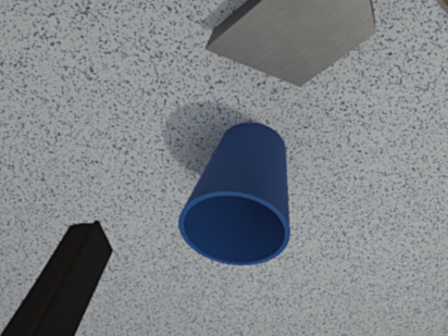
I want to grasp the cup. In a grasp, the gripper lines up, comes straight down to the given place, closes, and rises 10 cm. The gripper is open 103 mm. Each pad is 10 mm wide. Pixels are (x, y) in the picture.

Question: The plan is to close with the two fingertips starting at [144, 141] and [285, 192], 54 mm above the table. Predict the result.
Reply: A finger hits the cup on the way in.
